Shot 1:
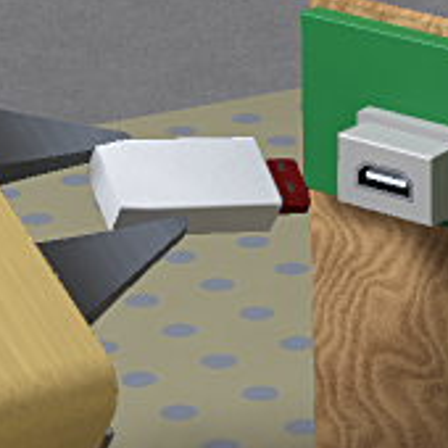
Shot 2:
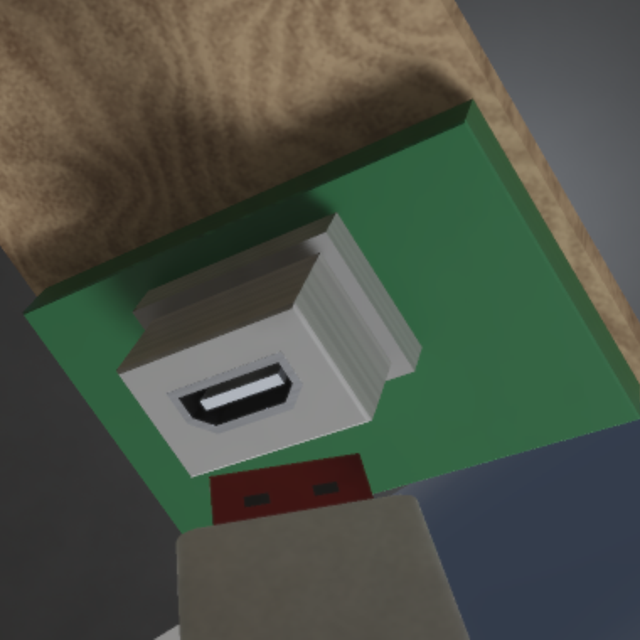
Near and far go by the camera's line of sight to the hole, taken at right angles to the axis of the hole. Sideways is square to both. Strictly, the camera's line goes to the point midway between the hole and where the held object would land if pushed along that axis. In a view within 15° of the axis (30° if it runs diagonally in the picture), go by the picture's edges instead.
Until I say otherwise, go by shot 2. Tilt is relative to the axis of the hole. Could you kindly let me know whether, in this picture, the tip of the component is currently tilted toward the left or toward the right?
The tip is tilted toward the left.
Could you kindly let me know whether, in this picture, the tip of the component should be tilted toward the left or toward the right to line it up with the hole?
The tip should be tilted toward the right.
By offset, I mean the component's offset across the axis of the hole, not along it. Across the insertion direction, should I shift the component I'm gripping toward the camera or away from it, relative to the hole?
I should shift it away from the camera.
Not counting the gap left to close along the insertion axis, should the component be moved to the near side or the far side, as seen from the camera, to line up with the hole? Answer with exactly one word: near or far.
far
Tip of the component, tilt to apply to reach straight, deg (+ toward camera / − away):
16.8°
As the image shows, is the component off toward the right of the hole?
Yes
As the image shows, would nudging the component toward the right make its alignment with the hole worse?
Yes
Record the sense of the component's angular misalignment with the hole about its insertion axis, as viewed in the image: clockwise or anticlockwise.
clockwise
